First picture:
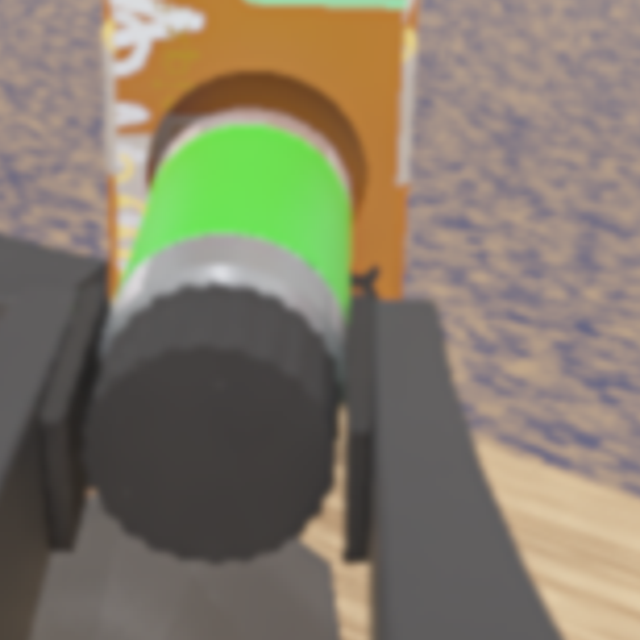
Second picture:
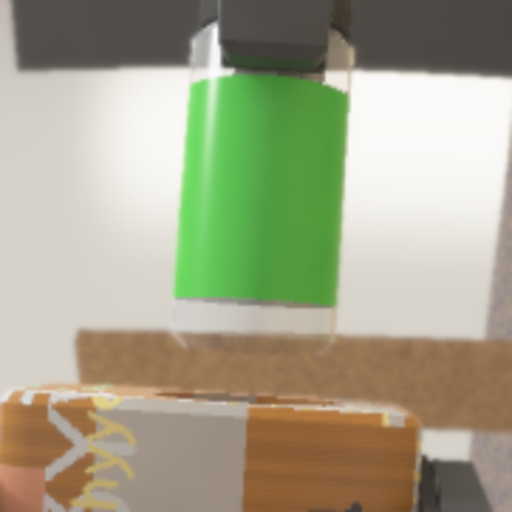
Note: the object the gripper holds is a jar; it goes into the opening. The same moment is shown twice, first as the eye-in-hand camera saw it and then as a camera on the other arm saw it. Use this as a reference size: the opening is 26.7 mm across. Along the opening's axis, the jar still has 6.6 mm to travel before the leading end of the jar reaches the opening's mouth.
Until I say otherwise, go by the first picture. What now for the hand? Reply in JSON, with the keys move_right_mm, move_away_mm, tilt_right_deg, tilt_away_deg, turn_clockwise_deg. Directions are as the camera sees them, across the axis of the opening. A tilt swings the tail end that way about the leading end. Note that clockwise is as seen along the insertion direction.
{"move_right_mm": 0.0, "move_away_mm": 0.0, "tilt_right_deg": 0, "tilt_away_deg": 0, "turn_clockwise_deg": 0}
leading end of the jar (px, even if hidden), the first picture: (252,197)
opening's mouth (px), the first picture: (256,176)
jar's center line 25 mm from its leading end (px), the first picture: (236,290)
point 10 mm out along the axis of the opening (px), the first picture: (250,208)
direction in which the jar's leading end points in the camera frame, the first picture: [-0.03, -0.42, 0.91]
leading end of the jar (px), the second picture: (251,351)
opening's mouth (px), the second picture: (249,398)
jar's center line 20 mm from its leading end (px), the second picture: (261,208)
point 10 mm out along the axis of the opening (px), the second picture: (253,327)
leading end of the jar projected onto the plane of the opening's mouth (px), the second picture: (249,398)
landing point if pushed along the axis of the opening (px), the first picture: (256,176)
